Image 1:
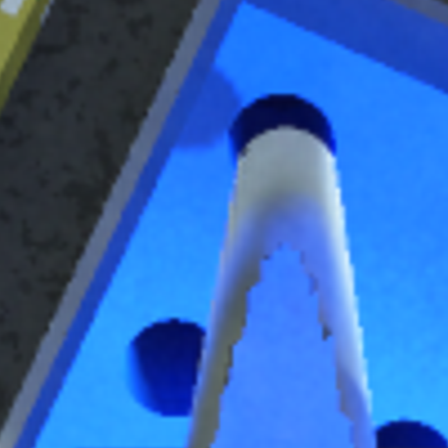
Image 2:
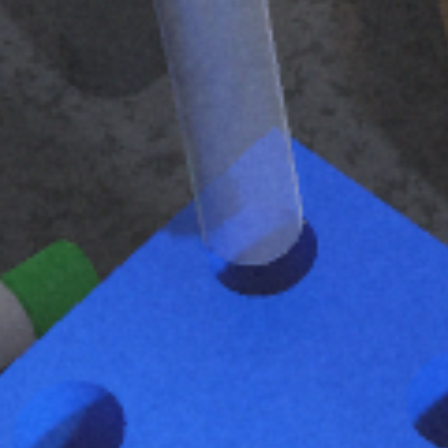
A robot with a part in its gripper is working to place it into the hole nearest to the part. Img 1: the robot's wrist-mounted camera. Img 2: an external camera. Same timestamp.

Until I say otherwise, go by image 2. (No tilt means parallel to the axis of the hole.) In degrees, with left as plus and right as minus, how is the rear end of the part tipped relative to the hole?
-2°
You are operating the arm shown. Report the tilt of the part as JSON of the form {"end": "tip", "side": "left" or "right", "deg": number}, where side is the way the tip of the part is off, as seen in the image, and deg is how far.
{"end": "tip", "side": "left", "deg": 2}
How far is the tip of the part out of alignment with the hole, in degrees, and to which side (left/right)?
2 degrees, left
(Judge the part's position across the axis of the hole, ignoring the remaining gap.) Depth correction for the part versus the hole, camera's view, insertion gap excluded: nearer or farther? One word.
farther
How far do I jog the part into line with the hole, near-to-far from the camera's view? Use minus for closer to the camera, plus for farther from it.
+1.9 mm
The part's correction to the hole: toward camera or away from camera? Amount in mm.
Away from camera, 1.9 mm.
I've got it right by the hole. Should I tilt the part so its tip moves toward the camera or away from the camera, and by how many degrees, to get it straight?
Tip away from the camera, 5°
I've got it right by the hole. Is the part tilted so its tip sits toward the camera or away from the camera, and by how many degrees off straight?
Tip toward the camera, 5°
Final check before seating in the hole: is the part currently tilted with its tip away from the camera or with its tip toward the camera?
It is tilted with its tip 5° toward the camera.
